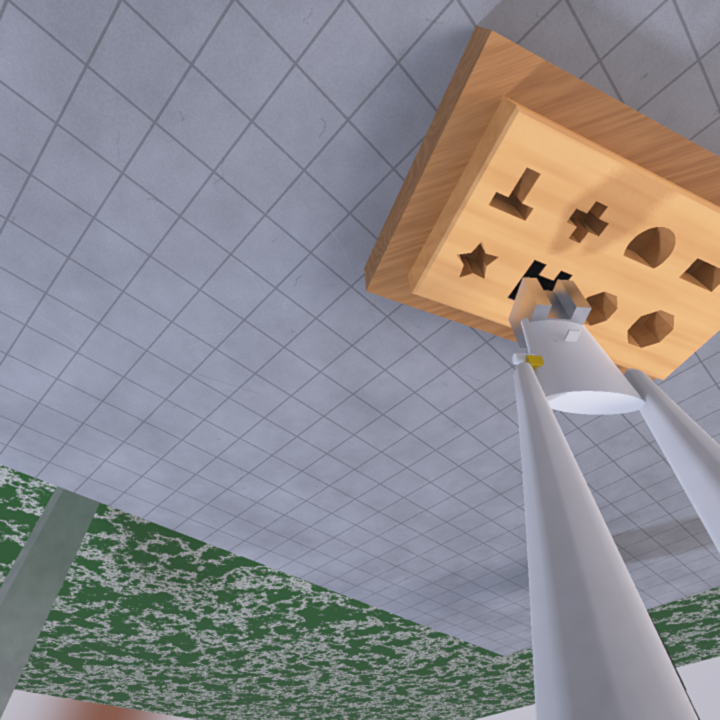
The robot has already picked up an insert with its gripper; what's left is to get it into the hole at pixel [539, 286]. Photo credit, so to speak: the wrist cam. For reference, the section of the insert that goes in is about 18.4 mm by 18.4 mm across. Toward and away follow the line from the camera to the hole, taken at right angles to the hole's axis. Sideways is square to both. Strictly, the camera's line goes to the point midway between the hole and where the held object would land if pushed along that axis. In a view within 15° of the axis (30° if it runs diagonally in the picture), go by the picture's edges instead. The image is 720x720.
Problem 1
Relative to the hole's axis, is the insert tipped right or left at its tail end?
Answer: left
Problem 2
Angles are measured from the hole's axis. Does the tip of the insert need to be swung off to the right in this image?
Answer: No.
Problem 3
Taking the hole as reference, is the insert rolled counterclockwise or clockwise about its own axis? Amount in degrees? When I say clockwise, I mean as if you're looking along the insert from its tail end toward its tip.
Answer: 18.4 deg counterclockwise
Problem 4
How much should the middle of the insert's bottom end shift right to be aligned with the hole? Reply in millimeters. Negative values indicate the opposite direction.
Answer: 2.7
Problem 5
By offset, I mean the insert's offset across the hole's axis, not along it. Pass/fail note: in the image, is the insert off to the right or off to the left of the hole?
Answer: Off to the left
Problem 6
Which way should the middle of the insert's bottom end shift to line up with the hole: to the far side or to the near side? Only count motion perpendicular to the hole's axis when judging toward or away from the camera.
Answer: far side
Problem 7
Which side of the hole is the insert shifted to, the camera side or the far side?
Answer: The camera side, 12.8 mm.
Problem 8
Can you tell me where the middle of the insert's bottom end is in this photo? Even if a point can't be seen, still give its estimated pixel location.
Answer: (538, 299)
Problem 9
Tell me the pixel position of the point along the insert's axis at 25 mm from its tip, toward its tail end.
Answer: (561, 341)
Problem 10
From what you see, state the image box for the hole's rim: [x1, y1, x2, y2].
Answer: [509, 262, 570, 309]
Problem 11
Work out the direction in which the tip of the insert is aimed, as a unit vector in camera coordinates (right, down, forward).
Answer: [0.01, -0.66, 0.76]
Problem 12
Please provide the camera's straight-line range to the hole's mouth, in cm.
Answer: 20.7 cm
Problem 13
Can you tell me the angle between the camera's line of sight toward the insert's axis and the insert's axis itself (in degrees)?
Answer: 38.7
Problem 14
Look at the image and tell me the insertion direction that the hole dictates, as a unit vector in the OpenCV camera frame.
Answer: [-0.04, -0.64, 0.77]
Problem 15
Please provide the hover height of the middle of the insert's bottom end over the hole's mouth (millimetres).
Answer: 22.5
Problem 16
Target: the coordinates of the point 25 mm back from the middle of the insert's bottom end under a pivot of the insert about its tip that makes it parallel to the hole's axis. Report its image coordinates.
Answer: (564, 340)
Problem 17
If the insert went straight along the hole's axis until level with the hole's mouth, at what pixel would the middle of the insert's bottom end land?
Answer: (520, 269)
